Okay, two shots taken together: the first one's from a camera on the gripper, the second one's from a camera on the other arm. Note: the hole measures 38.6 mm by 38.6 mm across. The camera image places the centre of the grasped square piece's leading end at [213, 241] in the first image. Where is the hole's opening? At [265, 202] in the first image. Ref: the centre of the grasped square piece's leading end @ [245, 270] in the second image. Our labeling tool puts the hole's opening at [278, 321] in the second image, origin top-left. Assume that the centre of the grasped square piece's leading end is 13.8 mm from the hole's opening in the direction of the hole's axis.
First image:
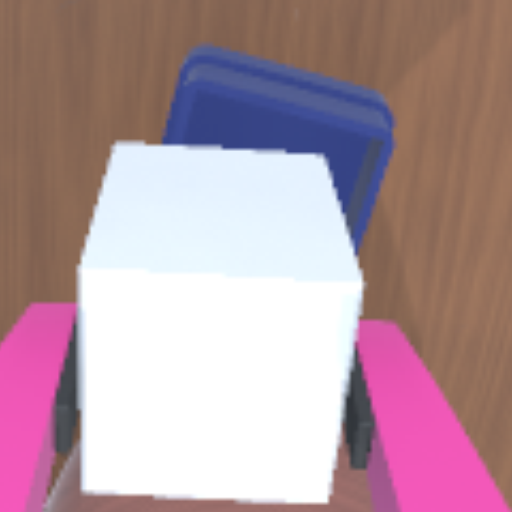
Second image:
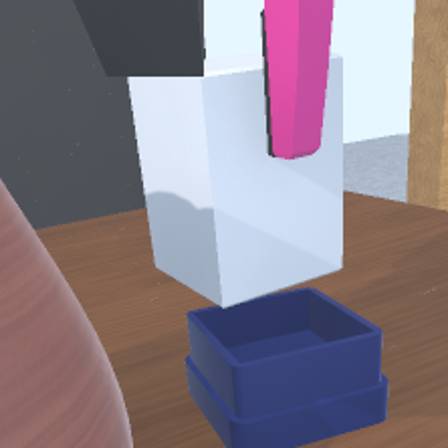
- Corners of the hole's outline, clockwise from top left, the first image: [196, 89], [384, 140], [327, 307], [151, 263]
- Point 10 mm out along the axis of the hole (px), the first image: [265, 220]
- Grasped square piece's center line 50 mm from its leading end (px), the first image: [213, 384]
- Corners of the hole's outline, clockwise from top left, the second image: [192, 313], [308, 289], [375, 331], [240, 363]
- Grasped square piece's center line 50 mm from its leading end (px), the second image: [231, 79]
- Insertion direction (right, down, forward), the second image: [0.08, 0.90, 0.43]
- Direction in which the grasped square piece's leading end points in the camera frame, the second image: [0.08, 0.88, 0.47]
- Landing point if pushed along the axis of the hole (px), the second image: [248, 315]
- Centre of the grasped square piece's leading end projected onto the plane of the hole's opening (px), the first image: [215, 215]
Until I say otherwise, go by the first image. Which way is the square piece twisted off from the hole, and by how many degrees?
Counterclockwise, 11°
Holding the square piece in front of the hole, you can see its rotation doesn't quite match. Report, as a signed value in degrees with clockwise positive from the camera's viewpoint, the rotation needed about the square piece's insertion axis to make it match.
+11 degrees
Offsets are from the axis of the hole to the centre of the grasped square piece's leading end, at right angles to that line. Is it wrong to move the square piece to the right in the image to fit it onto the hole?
No
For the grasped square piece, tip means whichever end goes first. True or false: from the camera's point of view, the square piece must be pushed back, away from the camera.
False
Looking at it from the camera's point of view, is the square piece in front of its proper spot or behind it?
behind
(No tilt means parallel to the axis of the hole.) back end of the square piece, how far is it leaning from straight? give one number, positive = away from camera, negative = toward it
+2°
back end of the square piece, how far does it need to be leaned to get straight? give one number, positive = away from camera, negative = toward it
-2°
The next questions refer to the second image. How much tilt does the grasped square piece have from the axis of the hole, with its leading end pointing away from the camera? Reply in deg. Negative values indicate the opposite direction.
3
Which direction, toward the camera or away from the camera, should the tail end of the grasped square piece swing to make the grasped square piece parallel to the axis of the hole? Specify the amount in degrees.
Away, 3°
